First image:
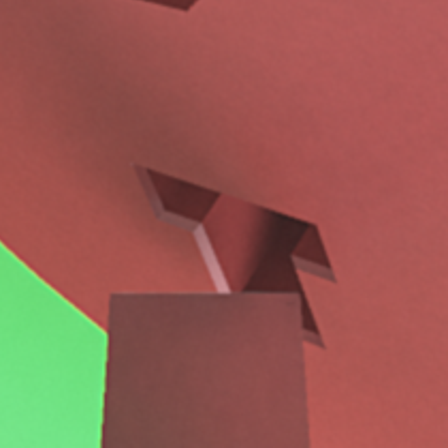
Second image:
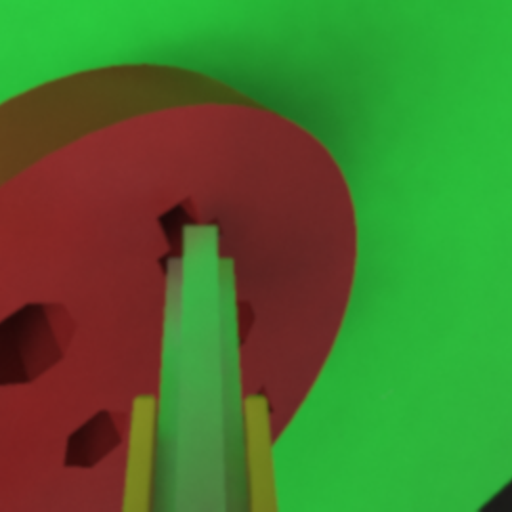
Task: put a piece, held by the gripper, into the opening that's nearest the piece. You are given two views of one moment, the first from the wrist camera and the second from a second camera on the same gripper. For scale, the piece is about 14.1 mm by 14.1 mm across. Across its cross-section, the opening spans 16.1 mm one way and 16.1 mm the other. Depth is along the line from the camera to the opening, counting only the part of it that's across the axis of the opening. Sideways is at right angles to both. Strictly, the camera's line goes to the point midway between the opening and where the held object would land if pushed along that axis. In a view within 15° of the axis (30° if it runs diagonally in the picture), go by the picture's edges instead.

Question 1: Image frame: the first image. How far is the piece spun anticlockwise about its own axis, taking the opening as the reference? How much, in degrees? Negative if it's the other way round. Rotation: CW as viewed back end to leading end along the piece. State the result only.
-15
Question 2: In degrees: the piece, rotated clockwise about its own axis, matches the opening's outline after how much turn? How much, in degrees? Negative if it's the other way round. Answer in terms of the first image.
-15
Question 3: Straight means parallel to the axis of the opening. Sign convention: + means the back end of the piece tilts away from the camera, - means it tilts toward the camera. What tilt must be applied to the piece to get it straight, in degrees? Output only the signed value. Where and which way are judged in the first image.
+22
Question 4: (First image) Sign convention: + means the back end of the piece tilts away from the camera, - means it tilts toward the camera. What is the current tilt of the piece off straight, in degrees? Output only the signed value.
-22
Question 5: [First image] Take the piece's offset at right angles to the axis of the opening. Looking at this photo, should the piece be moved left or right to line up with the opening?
It should be moved left.
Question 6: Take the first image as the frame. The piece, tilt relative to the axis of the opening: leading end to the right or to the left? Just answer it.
left
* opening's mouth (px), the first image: (248, 263)
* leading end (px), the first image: (204, 350)
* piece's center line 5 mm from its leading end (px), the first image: (204, 407)
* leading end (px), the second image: (200, 246)
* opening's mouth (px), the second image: (185, 232)
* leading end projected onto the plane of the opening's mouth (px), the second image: (183, 228)
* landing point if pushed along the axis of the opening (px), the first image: (253, 274)
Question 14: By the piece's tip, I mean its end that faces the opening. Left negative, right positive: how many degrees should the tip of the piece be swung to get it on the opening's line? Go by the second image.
-33°
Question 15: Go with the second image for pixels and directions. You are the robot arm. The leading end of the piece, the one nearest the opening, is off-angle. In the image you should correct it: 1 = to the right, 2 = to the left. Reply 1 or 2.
2
